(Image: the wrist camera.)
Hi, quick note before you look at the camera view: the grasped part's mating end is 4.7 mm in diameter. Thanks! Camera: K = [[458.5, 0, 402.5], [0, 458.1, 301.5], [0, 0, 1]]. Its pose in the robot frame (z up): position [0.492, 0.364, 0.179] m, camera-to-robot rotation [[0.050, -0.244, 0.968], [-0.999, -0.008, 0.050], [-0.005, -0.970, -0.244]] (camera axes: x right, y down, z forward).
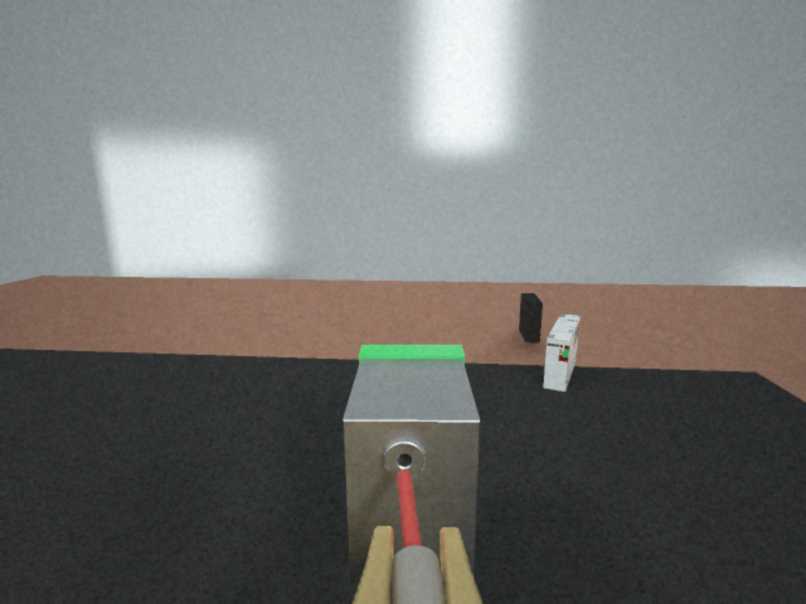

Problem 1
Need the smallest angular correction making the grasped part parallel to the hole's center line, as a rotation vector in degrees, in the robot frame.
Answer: [0, 0, -5]
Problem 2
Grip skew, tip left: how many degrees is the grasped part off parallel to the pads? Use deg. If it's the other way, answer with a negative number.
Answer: 5
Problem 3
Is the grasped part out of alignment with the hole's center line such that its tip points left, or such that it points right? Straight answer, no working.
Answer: Left
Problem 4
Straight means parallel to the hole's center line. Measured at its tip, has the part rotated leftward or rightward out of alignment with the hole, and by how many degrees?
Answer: Leftward, 5°
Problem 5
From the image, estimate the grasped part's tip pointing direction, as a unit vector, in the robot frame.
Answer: [0.99, 0.12, 0.00]
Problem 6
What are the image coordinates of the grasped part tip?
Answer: [404, 476]
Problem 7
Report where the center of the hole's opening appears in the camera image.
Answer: [404, 461]
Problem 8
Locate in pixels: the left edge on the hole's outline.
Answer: [396, 460]
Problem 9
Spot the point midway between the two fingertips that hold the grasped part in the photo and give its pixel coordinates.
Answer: [416, 540]
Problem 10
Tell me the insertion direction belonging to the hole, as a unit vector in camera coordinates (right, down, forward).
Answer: [0.02, -0.24, 0.97]
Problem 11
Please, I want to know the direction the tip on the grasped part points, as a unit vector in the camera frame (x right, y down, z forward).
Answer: [-0.07, -0.24, 0.97]
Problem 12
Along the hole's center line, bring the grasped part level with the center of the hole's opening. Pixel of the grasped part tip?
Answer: [404, 460]
